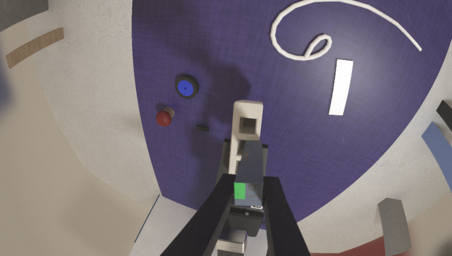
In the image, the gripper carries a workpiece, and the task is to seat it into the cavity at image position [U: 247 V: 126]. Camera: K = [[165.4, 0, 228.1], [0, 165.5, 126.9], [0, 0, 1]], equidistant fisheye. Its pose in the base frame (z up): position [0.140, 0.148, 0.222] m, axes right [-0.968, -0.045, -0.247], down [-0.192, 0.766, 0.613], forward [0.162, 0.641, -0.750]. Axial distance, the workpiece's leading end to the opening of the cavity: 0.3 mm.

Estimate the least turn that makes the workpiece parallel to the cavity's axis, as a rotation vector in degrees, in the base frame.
[0, 1, 1]
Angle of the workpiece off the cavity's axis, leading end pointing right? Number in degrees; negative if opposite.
-1
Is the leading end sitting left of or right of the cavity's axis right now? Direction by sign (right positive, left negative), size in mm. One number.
+7.6
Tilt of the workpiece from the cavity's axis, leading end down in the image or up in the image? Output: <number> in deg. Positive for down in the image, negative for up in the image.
0
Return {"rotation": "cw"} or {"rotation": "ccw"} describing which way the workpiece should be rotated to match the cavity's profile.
{"rotation": "cw"}
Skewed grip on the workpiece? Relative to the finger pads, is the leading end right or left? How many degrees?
0°
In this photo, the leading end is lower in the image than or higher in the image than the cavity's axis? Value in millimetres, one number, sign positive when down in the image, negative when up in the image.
+22.7
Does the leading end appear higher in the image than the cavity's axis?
no
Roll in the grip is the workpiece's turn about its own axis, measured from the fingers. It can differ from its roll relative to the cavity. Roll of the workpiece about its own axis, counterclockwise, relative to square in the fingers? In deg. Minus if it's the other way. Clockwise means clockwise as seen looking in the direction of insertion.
+3
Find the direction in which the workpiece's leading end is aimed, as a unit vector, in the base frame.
[0.02, 0.46, -0.89]
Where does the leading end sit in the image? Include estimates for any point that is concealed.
[253, 147]
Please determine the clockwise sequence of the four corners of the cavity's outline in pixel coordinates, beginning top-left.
[239, 117], [256, 119], [254, 135], [238, 133]
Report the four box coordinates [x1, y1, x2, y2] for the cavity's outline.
[238, 117, 256, 135]
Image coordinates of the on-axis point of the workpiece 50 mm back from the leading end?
[251, 167]
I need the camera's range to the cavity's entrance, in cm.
17.2 cm
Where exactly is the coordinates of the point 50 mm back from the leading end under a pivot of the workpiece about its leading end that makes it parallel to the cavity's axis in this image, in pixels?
[250, 167]
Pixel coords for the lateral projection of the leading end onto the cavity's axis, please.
[247, 126]
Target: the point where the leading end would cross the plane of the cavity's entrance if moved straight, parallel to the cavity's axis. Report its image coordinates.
[253, 147]
